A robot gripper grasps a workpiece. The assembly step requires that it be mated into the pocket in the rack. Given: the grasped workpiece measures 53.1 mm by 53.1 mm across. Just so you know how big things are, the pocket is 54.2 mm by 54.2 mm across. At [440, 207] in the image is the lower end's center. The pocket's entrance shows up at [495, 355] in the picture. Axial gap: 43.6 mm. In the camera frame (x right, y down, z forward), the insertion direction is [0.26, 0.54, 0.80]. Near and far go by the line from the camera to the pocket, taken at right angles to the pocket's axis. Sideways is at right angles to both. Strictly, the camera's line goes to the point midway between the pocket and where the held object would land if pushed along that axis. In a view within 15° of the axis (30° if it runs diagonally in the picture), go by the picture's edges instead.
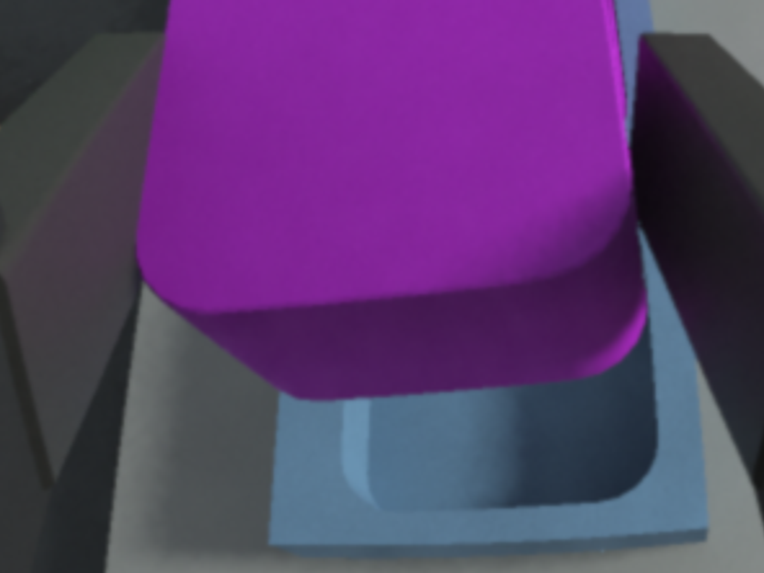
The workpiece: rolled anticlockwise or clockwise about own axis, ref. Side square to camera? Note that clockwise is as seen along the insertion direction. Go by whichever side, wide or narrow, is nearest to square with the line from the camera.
Clockwise
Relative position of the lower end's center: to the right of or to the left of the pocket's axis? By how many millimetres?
3.2 mm right
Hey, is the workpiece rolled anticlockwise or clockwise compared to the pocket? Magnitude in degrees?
1° anticlockwise
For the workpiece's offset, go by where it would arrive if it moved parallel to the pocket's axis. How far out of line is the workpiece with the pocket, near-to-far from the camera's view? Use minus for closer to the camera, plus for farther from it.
+6.0 mm
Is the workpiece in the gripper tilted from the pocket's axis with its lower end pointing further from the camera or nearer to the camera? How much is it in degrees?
1° further
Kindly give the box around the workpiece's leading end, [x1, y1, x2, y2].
[251, 23, 654, 406]
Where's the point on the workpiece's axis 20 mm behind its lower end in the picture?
[402, 136]
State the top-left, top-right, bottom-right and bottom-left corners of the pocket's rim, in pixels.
[353, 231], [638, 201], [662, 497], [338, 512]
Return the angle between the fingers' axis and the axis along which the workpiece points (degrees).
56
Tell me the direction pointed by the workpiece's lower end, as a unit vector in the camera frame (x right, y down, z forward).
[0.26, 0.52, 0.81]
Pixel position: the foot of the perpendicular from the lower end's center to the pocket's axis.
[437, 252]
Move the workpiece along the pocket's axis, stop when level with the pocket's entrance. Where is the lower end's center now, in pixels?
[496, 319]
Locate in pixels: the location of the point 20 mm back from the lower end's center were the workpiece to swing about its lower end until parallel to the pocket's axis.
[403, 132]
